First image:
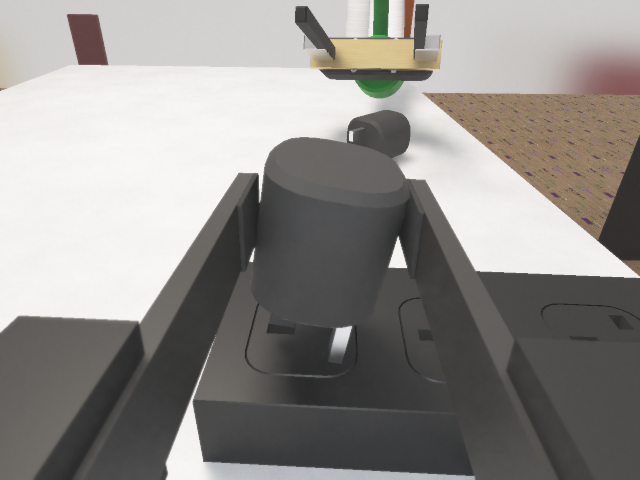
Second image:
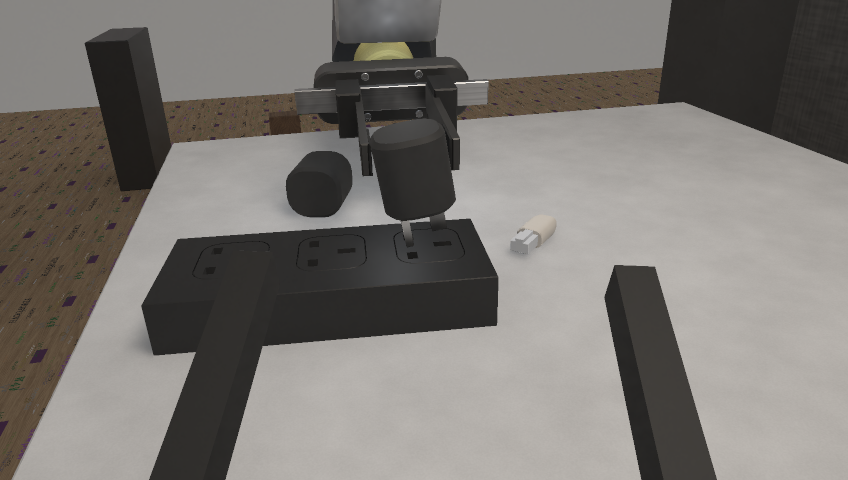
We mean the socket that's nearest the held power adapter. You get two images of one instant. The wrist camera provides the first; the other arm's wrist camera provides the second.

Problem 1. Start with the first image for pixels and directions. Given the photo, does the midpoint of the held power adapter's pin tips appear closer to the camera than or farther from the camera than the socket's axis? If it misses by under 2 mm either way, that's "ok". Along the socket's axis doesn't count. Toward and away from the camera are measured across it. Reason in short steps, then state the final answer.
The first image: tip at (305, 326), socket at (303, 329)
The second image: tip at (425, 231), socket at (428, 244)
Let g be the gap along the axis, d the offset away from the first image's camera, and s the offset to the right in the first image
s ≈ 0.5 mm
In the first image it looks 1.0 mm out along the axis: 0.75 g + 0.67 d = 1.0
In the second image it looks 6.9 mm out along the axis: 0.9 g - 0.43 d - 0.08 s = 6.9
Solving: g = 5.5 mm, d = -4.7 mm
Answer: Closer
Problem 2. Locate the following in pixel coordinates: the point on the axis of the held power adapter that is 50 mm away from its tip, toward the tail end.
(335, 182)
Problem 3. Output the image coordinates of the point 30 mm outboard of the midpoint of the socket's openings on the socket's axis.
(304, 253)
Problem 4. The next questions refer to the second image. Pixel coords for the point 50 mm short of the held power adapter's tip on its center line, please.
(407, 141)
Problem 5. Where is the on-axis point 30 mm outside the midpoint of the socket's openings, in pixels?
(427, 191)
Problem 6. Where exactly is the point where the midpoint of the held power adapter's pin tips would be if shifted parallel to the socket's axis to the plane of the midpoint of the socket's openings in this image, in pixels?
(425, 241)
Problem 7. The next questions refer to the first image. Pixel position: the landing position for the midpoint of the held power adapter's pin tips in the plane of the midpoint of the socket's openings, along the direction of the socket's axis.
(305, 339)
